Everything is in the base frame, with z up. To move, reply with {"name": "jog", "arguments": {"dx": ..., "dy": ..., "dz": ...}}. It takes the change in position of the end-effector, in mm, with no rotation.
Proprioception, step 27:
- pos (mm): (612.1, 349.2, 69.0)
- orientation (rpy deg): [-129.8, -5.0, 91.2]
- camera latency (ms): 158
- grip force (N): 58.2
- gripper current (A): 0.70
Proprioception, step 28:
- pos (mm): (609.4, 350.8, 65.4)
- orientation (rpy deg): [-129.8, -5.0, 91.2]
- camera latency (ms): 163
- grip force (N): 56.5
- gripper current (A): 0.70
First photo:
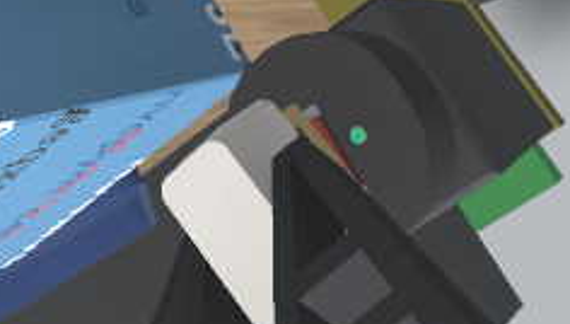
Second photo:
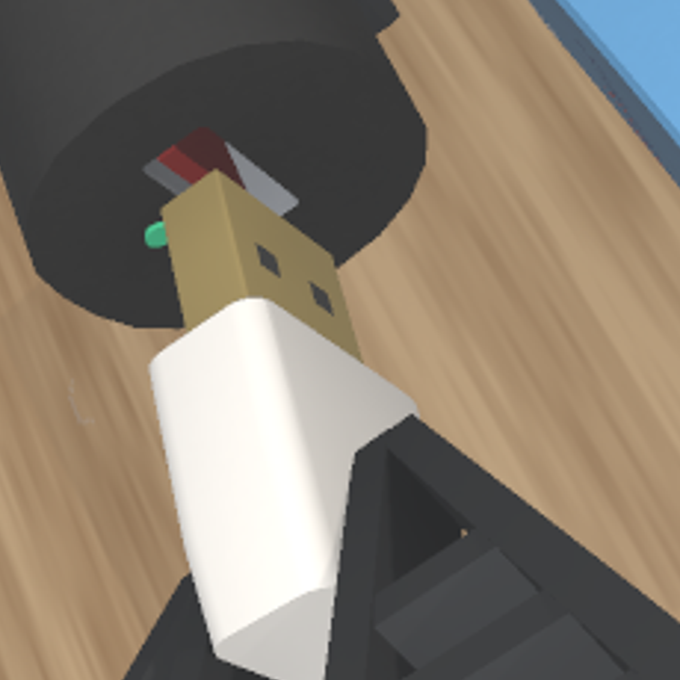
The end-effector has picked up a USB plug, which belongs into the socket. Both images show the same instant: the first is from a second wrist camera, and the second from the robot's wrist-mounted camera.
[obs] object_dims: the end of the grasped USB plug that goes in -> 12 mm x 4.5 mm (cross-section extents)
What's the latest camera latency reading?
163 ms
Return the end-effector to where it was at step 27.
{"name": "jog", "arguments": {"dx": 2.7, "dy": -1.6, "dz": 3.6}}
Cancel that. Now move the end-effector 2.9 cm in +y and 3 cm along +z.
{"name": "jog", "arguments": {"dx": 0.0, "dy": 29.0, "dz": 30.0}}
